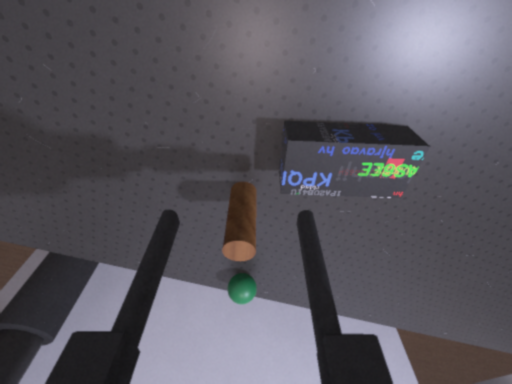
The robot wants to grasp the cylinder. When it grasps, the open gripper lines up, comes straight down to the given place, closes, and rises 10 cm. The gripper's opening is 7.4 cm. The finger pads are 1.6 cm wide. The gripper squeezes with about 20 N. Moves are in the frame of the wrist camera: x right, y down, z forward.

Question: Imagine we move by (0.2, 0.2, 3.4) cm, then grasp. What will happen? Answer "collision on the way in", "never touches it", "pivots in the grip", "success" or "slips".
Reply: success

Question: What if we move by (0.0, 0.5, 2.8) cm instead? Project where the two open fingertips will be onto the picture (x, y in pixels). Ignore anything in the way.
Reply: (190, 221) and (290, 221)

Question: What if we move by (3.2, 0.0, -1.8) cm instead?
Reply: (226, 222) and (361, 222)
